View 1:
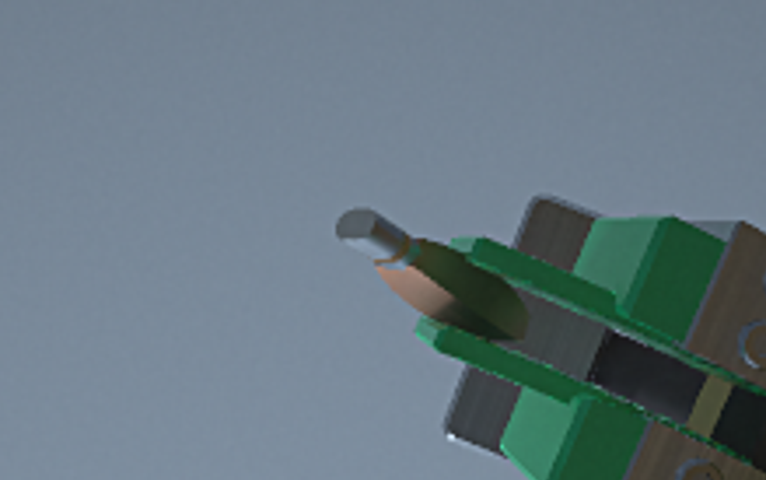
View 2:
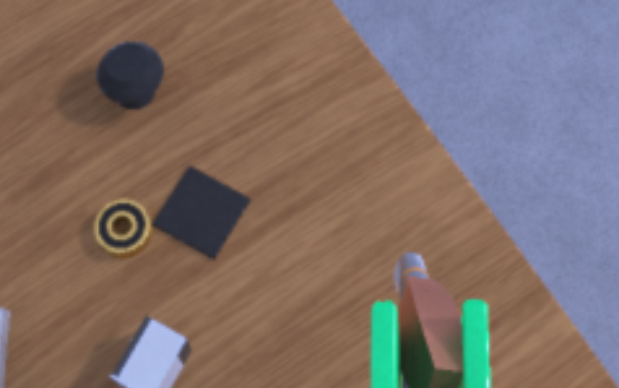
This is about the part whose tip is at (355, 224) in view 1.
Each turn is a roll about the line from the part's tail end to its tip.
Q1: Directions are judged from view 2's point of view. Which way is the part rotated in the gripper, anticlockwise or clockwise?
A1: clockwise
